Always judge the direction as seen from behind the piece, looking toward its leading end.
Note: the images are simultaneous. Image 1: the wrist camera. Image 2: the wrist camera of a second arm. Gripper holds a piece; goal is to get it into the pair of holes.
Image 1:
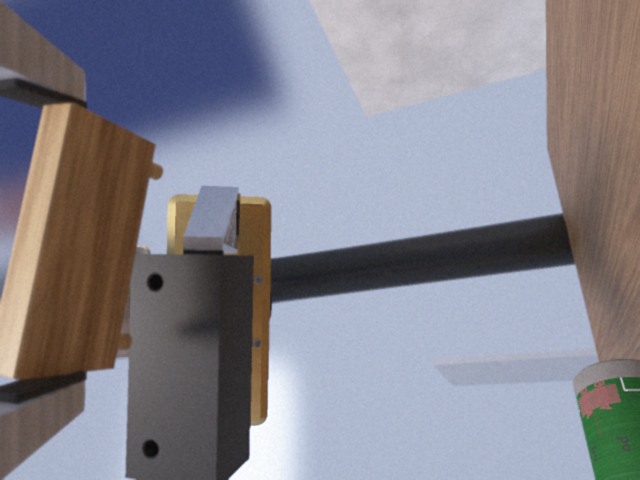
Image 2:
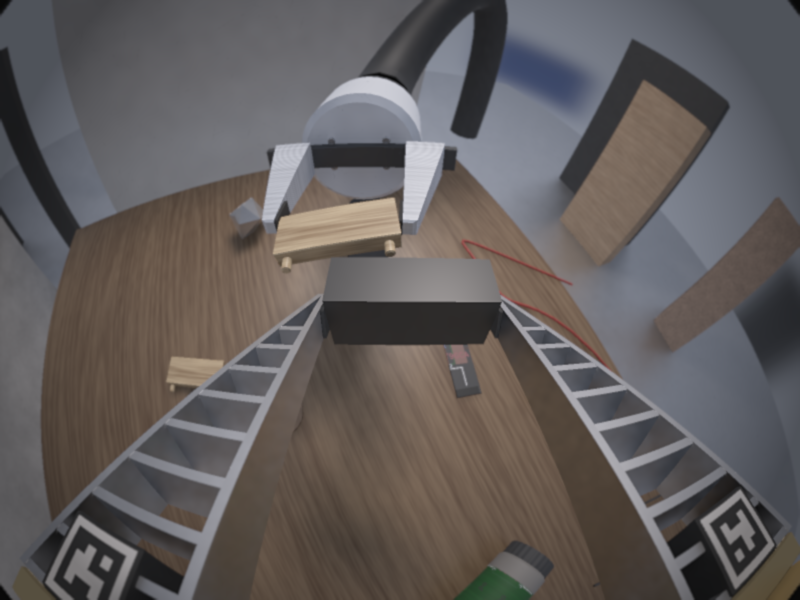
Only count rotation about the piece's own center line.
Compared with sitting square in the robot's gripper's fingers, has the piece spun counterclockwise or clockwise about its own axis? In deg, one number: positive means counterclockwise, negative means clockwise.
-4.7
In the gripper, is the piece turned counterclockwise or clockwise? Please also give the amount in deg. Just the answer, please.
Clockwise, 4.7 deg
